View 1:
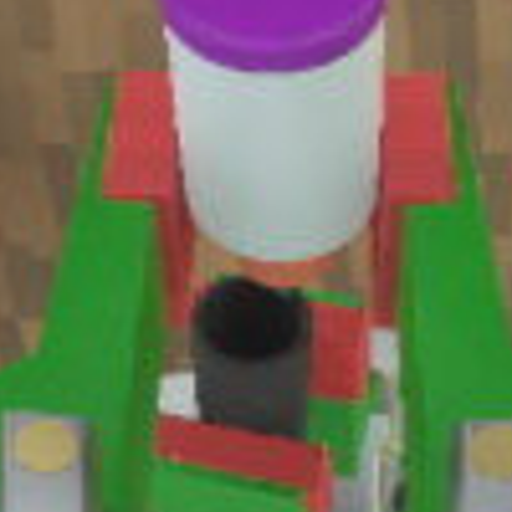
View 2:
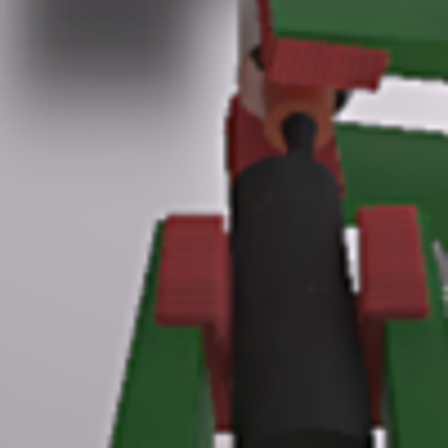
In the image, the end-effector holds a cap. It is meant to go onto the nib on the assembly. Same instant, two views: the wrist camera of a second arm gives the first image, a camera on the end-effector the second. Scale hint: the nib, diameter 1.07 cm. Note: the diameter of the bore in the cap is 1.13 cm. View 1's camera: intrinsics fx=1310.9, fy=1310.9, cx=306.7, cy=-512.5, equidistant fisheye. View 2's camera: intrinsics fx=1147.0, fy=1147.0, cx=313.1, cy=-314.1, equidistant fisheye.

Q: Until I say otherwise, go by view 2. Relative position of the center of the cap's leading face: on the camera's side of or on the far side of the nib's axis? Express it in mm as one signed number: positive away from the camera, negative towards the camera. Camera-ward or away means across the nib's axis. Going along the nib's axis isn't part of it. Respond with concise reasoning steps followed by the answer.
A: View 2: leading end at (284,195), nib at (300,157)
View 1: leading end at (252,318), nib at (286,283)
Let g be the gap along the axis, d the offset away from view 2's camera, and s the offset to the right in view 2
s ≈ -2.2 mm
In view 2 it looks 4.6 mm out along the axis: 0.65 g + 0.76 d + 0.01 s = 4.6
In view 1 it looks -3.8 mm across the axis (right is positive): 0.96 d - 0.3 s = -3.8
Solving: g = 12.5 mm, d = -4.6 mm
Answer: -4.6
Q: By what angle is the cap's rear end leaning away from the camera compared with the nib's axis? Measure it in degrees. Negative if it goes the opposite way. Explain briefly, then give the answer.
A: Leading end at (284,195)
30 mm back along its center line: (298,378)
If it were straight, that would be at (291,385)
The difference has a component of 6.4 px towards the camera
At about 5.88 px/mm, that's 6.4 / 5.88 = 1.1 mm
Its rear end leans asin(1.1 / 30) = 2° that way, so its leading end points away from the camera
Answer: -2
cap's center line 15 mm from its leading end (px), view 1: (252,382)
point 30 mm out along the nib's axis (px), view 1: (292,413)
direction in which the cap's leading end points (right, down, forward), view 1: [0.03, -0.93, -0.36]
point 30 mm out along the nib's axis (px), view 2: (310,324)
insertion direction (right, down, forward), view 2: [-0.04, -0.29, 0.96]
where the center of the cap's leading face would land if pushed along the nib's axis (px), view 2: (282,131)
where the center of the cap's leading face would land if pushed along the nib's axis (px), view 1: (247,257)
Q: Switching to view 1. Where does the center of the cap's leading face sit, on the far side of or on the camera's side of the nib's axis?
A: far side
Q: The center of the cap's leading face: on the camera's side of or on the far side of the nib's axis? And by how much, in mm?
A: 3.6 mm to the far side
